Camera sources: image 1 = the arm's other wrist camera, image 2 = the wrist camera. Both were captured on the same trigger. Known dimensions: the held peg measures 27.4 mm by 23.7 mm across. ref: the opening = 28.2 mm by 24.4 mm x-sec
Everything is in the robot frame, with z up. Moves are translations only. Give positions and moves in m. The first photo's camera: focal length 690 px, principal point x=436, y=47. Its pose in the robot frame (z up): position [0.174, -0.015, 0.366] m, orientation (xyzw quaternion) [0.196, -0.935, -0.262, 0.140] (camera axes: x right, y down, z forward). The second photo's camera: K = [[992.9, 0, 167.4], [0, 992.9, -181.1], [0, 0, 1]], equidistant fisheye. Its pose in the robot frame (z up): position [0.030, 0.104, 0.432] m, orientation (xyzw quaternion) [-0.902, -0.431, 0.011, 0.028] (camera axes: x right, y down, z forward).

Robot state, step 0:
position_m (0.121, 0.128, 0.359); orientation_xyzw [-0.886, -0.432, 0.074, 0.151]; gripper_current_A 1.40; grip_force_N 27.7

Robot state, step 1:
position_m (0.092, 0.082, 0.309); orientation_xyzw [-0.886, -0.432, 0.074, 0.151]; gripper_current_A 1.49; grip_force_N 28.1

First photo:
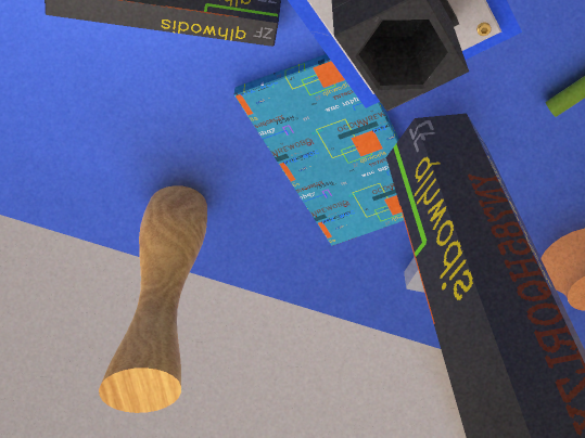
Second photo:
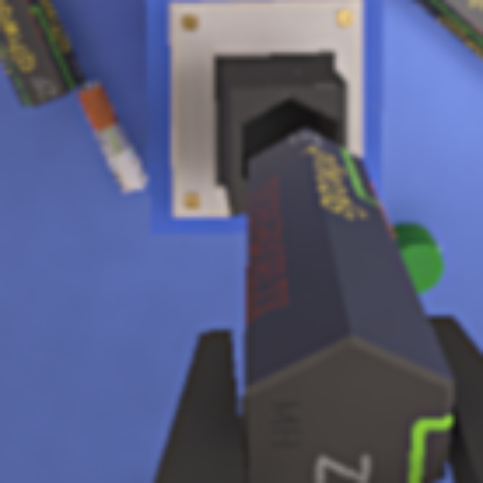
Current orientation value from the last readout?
[-0.886, -0.432, 0.074, 0.151]
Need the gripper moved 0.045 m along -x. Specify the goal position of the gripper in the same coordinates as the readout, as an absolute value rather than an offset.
(0.047, 0.082, 0.309)
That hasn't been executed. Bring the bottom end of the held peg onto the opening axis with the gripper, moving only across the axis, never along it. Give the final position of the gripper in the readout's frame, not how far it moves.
(0.096, 0.081, 0.309)
